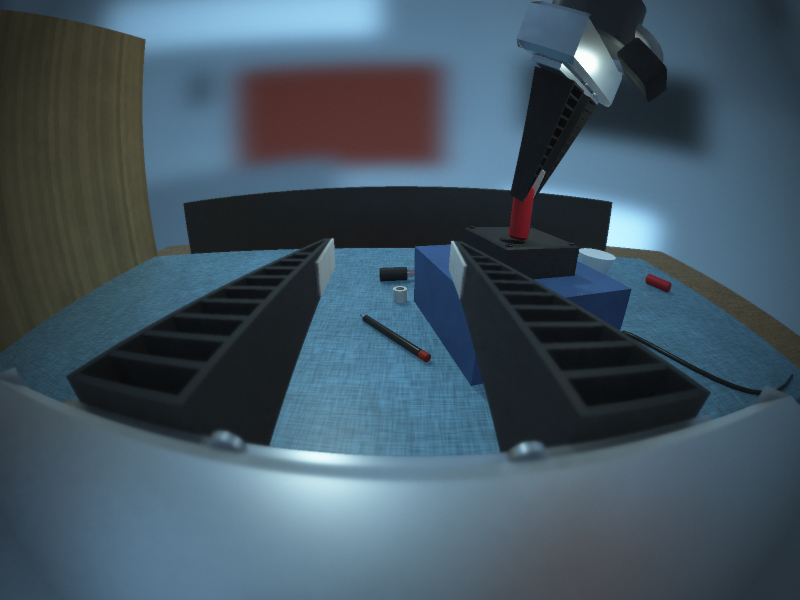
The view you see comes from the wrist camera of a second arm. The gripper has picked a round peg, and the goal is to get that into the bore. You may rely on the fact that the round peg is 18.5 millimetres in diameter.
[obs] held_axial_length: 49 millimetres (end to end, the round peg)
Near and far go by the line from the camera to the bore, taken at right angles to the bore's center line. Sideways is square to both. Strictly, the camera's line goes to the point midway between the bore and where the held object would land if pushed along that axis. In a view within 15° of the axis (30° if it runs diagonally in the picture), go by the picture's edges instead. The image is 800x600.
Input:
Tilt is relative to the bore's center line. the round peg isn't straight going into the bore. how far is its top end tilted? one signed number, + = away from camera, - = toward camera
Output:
+4.7°
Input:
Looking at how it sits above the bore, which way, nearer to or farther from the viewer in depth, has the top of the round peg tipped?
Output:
Away from the viewer
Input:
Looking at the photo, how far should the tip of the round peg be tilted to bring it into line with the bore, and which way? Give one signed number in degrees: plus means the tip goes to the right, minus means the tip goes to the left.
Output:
2.7°
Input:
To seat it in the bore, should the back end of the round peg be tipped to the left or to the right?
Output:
left
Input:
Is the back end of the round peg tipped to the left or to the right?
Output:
right
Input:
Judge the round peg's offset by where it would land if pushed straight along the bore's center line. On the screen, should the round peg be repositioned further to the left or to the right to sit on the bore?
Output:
It should be repositioned further to the left.
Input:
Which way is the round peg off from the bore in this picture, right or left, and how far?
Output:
Right, 5 mm
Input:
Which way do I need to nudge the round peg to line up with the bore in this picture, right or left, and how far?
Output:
Left, 5 mm
